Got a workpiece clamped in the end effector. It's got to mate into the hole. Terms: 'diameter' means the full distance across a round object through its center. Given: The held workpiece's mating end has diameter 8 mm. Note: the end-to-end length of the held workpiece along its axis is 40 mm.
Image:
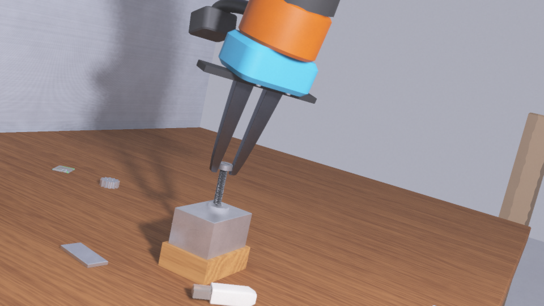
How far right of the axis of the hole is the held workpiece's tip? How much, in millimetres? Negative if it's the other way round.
-1.9
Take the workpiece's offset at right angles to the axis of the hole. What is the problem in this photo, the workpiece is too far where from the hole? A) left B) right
A
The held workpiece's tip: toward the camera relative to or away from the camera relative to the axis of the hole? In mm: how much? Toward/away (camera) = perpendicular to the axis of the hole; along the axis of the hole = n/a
Can't tell exactly from this view: somewhere between 10.0 mm toward and 5.0 mm away. A closer look or another angle would help.
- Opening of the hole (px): (218, 204)
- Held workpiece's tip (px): (217, 203)
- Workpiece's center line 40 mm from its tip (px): (225, 163)
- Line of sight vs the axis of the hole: 74 deg
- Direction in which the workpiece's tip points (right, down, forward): [-0.21, 0.96, 0.17]
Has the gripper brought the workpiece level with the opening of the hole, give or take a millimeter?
Yes
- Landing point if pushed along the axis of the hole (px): (217, 203)
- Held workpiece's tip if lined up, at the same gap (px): (218, 204)
